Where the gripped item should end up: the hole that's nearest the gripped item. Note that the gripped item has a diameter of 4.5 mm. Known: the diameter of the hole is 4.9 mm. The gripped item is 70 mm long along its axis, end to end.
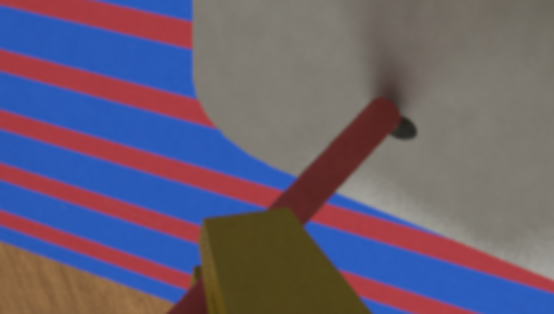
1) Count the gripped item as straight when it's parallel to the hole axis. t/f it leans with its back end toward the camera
true
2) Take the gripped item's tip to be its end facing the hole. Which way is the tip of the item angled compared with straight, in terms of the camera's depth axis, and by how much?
Away from the camera, 5°
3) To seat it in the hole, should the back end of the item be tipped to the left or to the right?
right
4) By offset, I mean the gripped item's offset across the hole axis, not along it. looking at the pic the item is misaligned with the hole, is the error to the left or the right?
to the left
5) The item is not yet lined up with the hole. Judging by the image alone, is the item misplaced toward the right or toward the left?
Toward the left
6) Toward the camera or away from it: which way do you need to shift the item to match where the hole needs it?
Away
